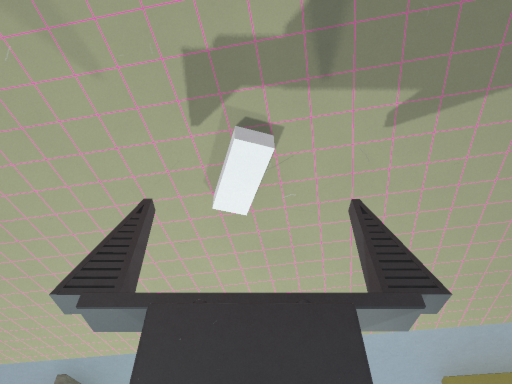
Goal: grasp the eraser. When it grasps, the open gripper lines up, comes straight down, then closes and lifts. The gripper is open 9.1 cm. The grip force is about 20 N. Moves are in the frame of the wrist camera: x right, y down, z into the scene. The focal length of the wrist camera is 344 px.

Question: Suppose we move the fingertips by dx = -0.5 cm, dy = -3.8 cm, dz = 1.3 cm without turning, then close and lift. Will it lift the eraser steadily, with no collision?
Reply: No

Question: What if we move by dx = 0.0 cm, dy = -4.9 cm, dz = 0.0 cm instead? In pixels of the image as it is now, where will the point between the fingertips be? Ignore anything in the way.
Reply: (252, 99)

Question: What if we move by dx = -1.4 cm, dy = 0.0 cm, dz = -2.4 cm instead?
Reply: (215, 206)

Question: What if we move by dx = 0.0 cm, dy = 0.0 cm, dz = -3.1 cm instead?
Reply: (251, 207)
